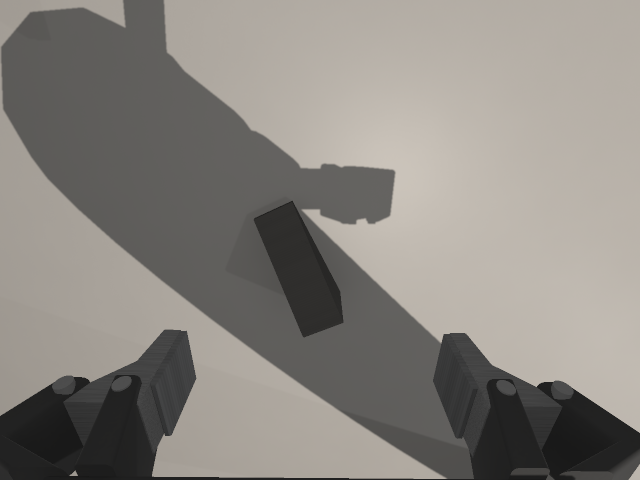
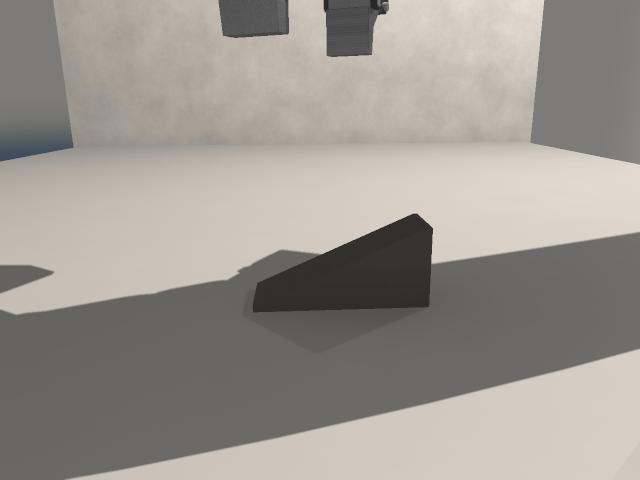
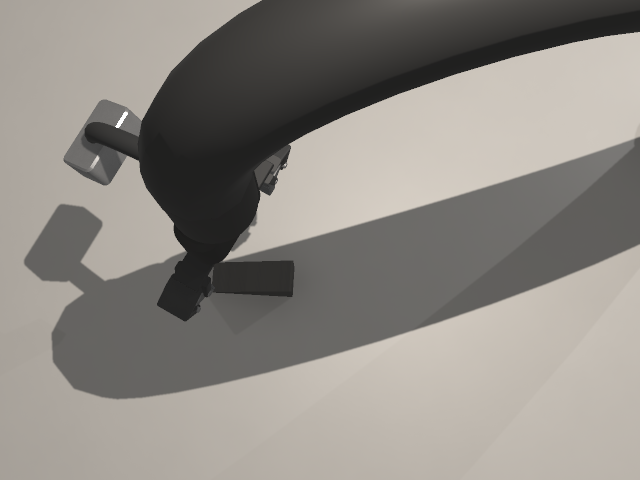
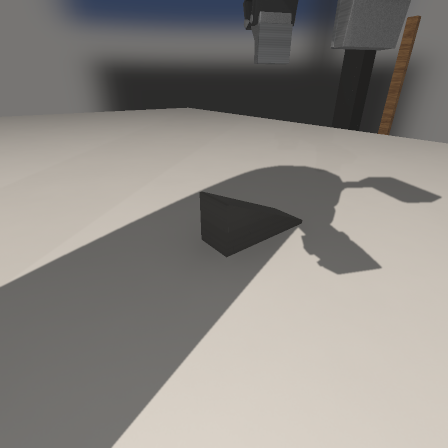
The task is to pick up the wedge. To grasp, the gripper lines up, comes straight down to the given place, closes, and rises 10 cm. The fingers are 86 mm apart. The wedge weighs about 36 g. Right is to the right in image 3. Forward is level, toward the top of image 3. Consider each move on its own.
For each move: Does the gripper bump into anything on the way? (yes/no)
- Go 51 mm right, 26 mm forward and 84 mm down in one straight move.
yes
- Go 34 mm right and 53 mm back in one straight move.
no
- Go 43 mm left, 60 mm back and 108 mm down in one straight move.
yes
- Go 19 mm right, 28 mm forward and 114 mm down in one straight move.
yes
